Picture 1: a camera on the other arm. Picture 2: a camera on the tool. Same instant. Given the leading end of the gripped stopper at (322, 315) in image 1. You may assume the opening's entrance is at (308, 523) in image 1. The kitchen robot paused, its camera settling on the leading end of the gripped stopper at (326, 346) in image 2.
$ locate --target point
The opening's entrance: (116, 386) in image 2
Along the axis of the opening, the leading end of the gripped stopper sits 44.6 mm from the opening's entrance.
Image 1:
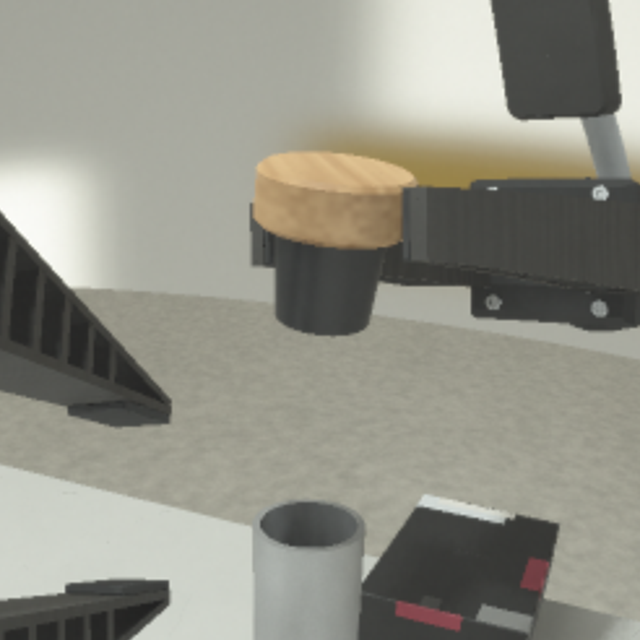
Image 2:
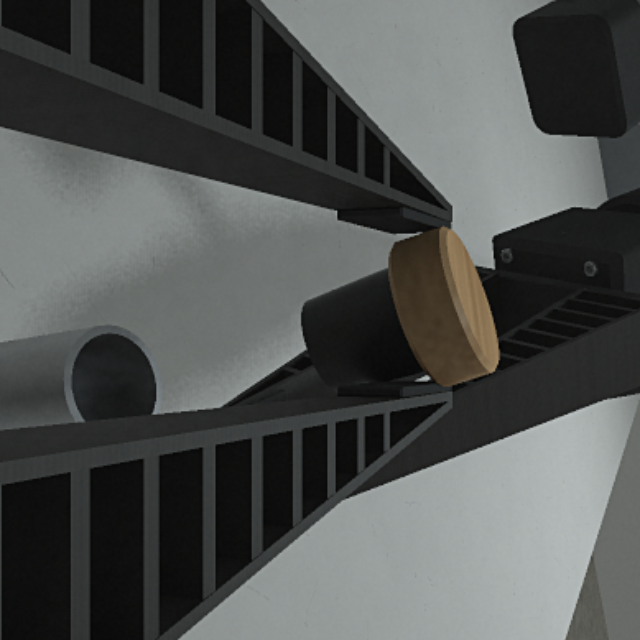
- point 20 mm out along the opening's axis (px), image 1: (311, 435)
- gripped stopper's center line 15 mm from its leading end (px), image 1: (330, 240)
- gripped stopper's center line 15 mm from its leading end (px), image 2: (403, 321)
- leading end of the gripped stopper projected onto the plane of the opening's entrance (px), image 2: (114, 378)
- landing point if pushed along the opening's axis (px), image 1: (315, 525)

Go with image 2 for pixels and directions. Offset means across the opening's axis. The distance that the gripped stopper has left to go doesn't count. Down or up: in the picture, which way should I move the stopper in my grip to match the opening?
down

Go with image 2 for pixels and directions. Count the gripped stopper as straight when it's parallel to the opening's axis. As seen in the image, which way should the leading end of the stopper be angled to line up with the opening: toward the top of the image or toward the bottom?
top

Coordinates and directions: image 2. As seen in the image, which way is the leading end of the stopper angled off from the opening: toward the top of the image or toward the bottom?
bottom

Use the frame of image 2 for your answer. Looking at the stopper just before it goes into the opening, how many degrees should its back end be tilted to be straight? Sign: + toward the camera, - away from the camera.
+7°

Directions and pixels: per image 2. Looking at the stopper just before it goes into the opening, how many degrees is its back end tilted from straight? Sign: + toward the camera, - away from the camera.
-7°
